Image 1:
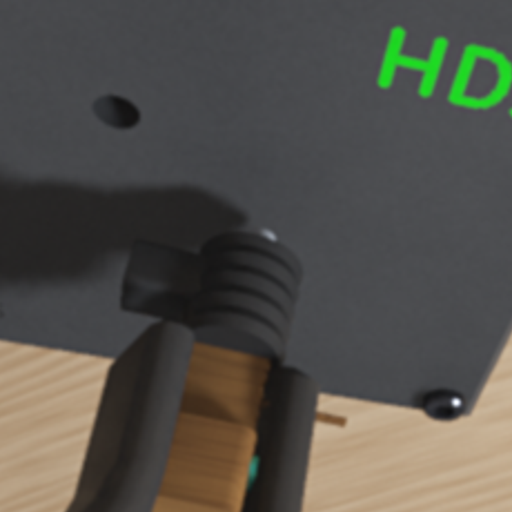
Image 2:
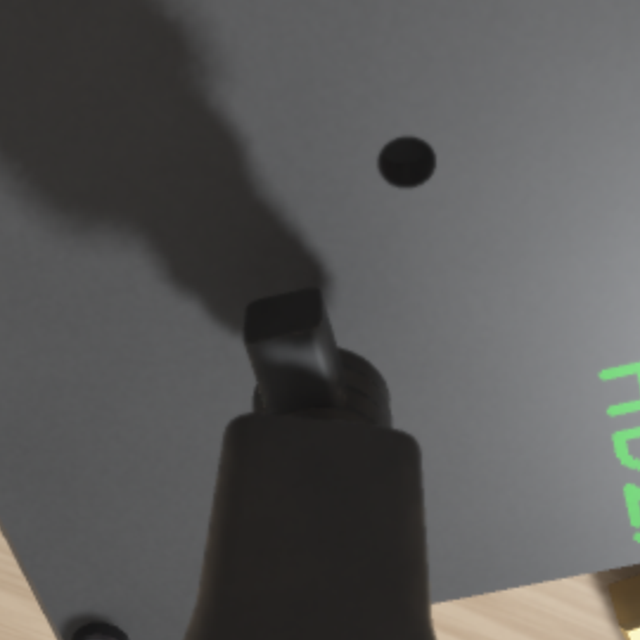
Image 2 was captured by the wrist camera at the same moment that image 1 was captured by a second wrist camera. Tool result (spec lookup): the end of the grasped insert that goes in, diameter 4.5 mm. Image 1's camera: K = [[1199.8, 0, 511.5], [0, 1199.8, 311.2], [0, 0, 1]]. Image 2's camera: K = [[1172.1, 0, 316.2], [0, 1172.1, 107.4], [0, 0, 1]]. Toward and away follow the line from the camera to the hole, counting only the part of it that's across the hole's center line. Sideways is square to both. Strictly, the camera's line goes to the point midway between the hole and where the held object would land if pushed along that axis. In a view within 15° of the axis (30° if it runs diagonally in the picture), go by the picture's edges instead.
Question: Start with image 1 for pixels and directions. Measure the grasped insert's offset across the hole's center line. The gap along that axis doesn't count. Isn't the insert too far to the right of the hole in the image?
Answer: Yes

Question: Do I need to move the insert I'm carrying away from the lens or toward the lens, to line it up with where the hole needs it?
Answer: I need to move it toward the lens.

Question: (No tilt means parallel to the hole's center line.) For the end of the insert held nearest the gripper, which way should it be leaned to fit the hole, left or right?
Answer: right
